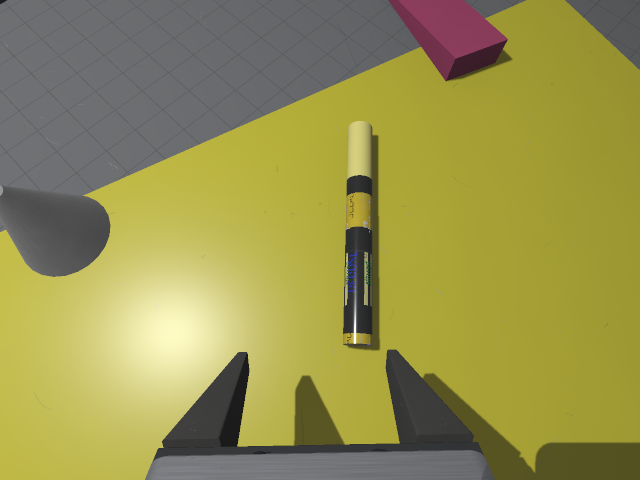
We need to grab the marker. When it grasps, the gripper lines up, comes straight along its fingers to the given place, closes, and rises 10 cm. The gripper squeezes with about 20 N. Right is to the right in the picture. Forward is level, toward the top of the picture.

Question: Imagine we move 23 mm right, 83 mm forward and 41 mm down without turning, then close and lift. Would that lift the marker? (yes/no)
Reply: yes

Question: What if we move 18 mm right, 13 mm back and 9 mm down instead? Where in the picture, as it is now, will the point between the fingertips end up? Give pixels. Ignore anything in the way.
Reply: [358, 391]

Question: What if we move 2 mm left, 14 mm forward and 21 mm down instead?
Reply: [313, 332]

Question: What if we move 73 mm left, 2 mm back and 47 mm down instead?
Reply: [182, 369]
